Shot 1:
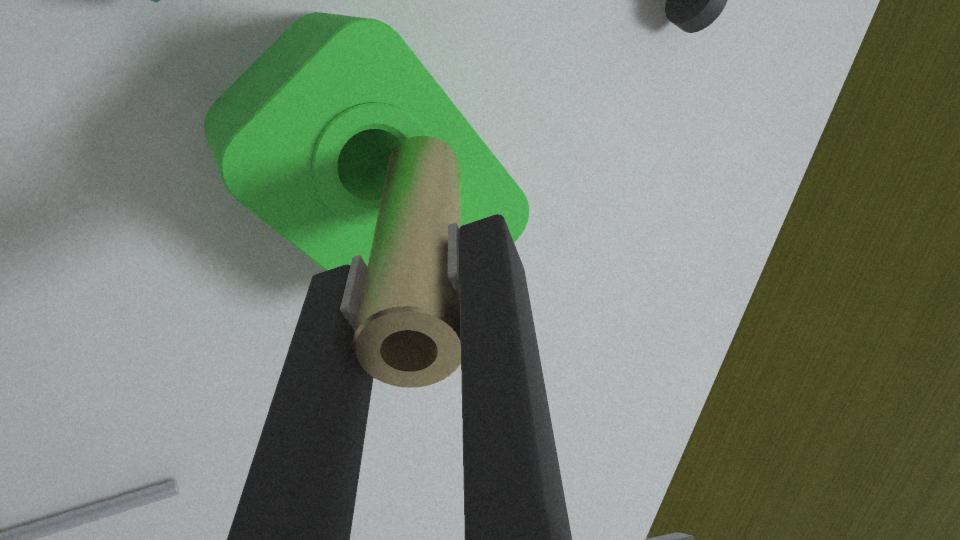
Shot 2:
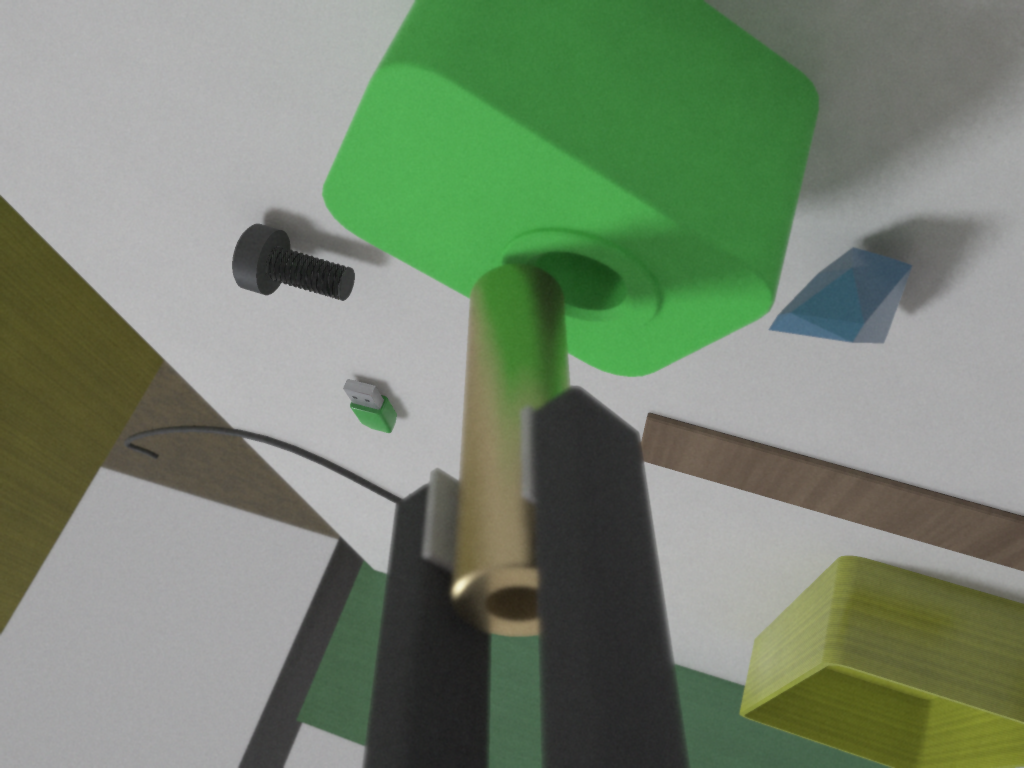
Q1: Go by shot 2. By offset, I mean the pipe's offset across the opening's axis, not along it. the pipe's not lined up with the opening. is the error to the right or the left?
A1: to the left

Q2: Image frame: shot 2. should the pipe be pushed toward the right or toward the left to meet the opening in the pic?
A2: toward the right

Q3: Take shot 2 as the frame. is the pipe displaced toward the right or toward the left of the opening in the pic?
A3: toward the left

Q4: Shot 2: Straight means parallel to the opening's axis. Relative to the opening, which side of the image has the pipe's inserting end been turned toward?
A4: Left

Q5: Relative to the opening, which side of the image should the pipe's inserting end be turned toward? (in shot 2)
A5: Right

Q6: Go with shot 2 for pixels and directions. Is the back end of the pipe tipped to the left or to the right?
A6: right

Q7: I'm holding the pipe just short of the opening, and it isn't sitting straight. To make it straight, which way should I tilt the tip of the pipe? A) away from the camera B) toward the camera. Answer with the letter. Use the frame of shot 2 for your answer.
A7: B

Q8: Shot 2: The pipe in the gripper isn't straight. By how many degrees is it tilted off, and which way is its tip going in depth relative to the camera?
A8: 23°, tip away from the camera

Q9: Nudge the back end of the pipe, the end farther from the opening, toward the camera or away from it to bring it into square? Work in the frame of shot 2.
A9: Away from it

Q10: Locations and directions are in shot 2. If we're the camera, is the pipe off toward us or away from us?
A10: away from us

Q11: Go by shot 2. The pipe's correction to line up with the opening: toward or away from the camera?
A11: Toward

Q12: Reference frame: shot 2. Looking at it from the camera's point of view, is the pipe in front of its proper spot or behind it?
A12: behind
